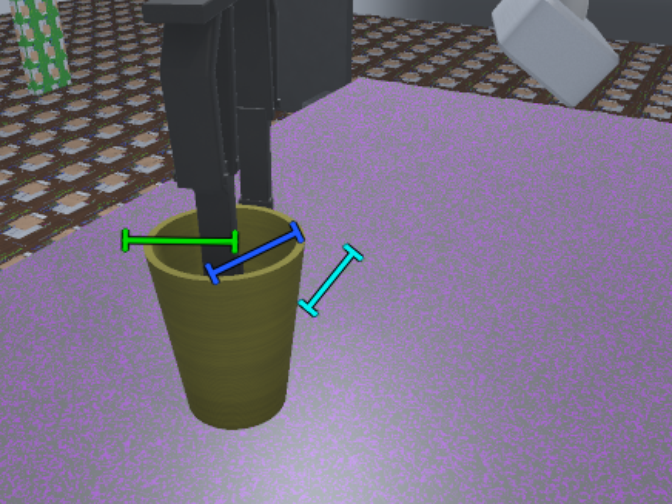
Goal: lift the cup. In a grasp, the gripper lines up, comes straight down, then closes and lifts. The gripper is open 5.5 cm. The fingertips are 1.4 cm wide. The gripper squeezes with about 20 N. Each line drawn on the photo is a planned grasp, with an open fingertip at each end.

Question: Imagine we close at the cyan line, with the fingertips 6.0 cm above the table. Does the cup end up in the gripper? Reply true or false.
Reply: false
